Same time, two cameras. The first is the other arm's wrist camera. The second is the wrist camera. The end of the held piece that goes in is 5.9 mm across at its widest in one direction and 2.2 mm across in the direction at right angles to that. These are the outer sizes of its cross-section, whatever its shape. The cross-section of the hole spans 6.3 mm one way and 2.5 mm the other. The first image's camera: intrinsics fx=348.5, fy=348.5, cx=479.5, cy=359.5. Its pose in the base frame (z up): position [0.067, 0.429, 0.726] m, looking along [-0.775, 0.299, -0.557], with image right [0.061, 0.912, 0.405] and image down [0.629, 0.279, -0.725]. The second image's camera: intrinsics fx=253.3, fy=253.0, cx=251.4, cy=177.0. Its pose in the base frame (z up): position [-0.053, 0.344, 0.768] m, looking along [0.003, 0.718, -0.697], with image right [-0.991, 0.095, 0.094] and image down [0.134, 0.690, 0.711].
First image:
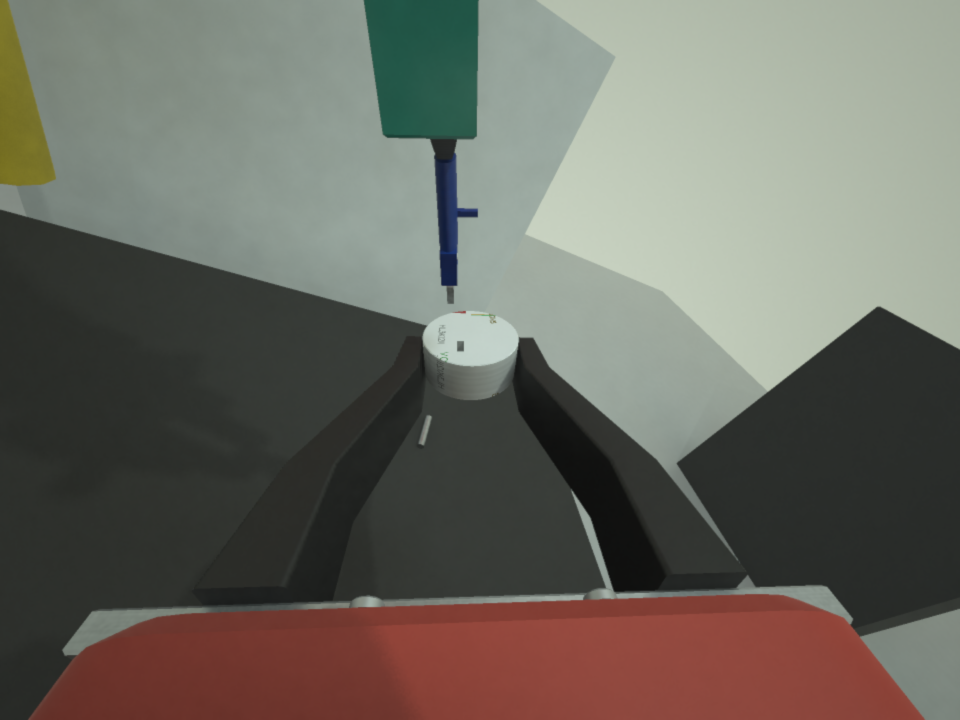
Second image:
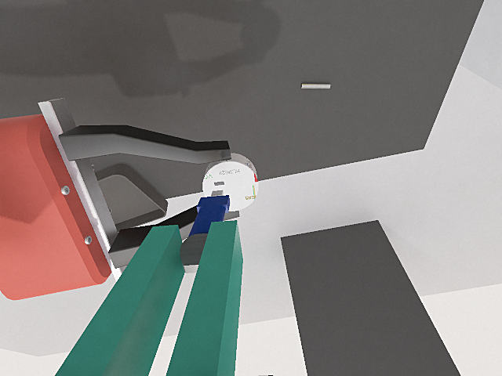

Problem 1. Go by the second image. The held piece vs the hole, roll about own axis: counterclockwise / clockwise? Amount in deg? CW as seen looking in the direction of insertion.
0°
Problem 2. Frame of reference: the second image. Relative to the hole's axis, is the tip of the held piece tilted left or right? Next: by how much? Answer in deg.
Right, 5°
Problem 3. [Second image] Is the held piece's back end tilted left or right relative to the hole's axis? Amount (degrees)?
Left, 5°
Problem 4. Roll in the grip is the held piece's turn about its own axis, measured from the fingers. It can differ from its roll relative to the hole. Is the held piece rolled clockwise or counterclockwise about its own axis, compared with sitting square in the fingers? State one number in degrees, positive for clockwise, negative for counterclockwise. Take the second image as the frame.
0
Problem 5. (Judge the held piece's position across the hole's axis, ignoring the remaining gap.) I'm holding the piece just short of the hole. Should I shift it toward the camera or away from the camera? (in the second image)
I should shift it away from the camera.
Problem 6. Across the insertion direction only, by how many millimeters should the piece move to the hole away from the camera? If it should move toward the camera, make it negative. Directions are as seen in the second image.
+3 mm
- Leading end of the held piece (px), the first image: (451, 298)
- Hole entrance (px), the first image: (460, 345)
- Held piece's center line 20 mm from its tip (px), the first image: (448, 238)
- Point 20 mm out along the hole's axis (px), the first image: (460, 295)
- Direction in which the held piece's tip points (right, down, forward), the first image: [-0.02, 0.73, 0.68]
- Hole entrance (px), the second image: (219, 183)
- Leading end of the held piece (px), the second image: (218, 192)
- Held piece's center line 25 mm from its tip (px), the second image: (210, 216)
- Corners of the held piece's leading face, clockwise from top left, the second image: (212, 190), (223, 189), (223, 193), (213, 194)
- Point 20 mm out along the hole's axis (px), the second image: (217, 199)
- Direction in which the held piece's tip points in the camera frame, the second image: [0.02, -0.40, 0.92]
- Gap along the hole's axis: 18 mm
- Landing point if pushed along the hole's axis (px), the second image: (219, 178)
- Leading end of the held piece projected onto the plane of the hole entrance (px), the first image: (451, 344)
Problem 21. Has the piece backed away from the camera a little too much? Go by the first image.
Yes
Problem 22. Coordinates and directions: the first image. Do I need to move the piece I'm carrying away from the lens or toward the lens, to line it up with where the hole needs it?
I need to move it toward the lens.
